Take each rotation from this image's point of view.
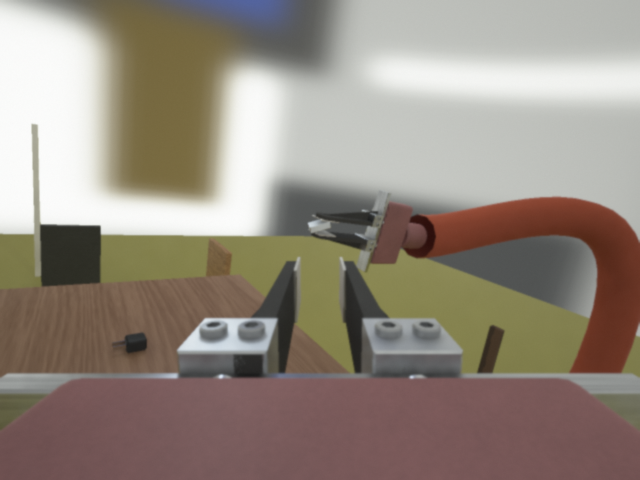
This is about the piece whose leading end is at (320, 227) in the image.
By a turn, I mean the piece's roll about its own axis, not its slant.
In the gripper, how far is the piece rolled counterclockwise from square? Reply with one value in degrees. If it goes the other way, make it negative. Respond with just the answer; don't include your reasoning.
+29
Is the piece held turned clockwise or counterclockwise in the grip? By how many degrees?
Counterclockwise, 29°
